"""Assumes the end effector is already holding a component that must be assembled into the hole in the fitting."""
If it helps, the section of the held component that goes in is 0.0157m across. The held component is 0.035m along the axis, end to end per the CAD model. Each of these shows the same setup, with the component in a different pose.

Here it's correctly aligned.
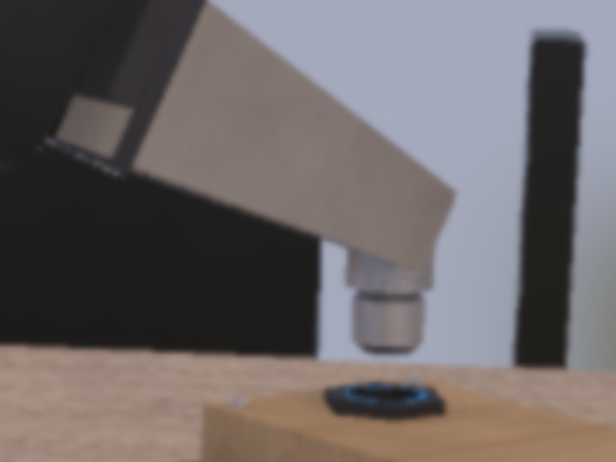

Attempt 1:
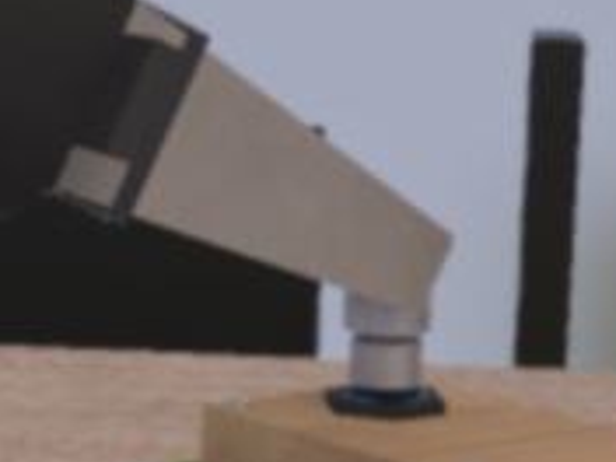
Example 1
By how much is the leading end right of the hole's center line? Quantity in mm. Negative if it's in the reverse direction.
0

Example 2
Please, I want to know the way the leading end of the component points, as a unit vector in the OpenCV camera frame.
[-0.03, 0.95, 0.30]

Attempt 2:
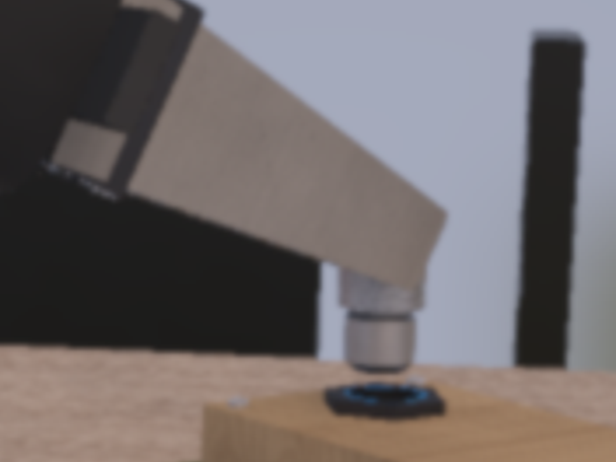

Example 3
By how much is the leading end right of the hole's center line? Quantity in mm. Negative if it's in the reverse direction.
-2

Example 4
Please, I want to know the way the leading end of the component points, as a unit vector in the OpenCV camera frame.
[-0.03, 0.95, 0.30]

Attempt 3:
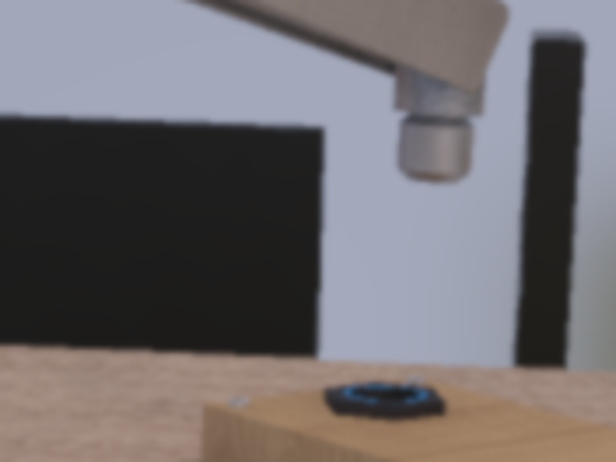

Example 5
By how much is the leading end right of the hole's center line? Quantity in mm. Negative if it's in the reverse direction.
+8

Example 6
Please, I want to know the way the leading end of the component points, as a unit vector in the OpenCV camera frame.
[-0.06, 0.95, 0.29]

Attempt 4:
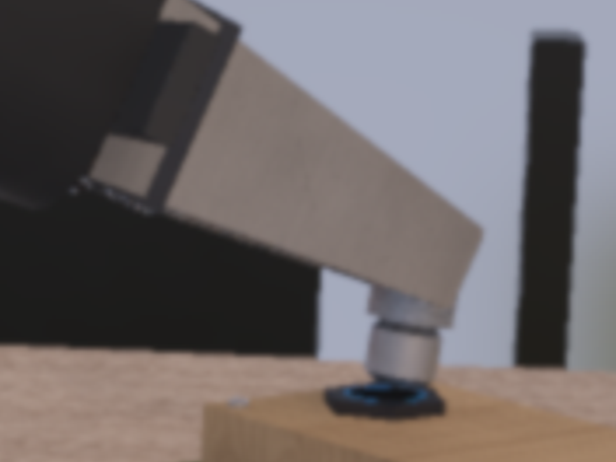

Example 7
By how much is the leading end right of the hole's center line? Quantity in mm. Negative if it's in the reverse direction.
+3

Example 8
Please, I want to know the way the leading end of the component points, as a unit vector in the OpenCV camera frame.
[-0.17, 0.96, 0.23]

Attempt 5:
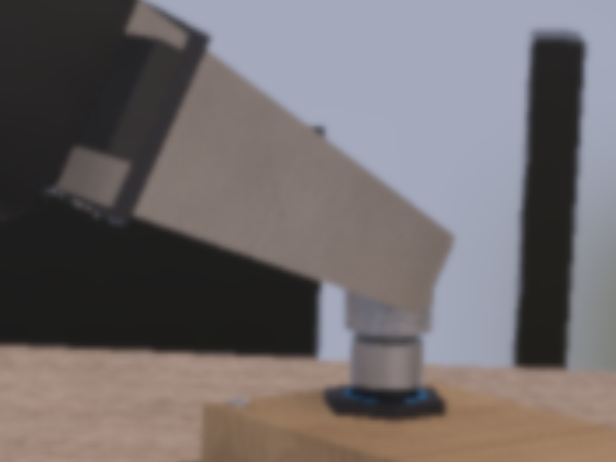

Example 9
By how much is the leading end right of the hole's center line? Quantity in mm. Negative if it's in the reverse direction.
0

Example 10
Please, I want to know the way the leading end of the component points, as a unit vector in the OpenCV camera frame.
[-0.03, 0.95, 0.30]

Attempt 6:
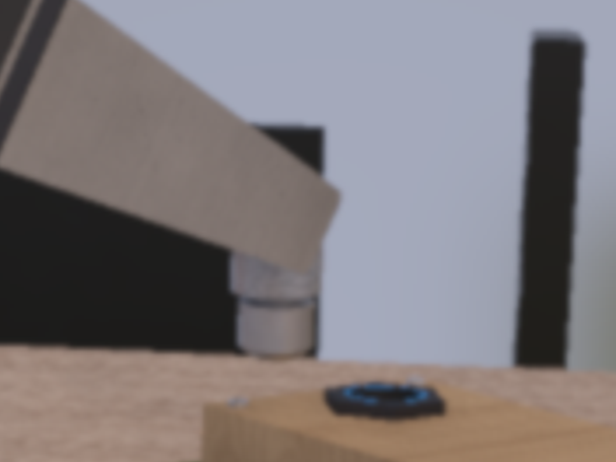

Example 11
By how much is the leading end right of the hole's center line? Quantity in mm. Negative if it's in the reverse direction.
-24

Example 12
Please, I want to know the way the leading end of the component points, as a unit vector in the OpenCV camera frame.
[-0.03, 0.93, 0.36]

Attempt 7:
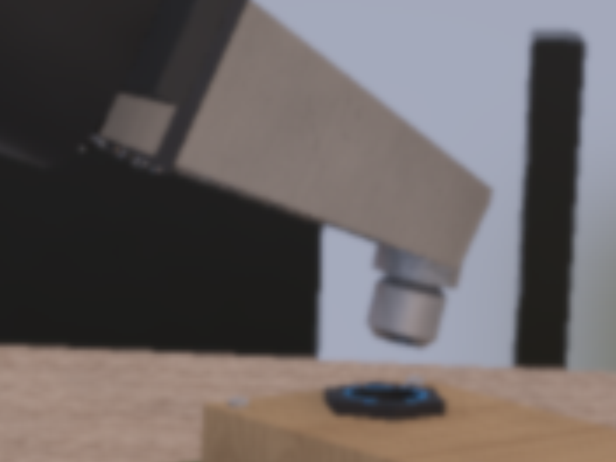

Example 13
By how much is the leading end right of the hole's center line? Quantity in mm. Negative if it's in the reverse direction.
+3

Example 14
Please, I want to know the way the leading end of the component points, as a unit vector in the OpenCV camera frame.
[-0.23, 0.95, 0.21]
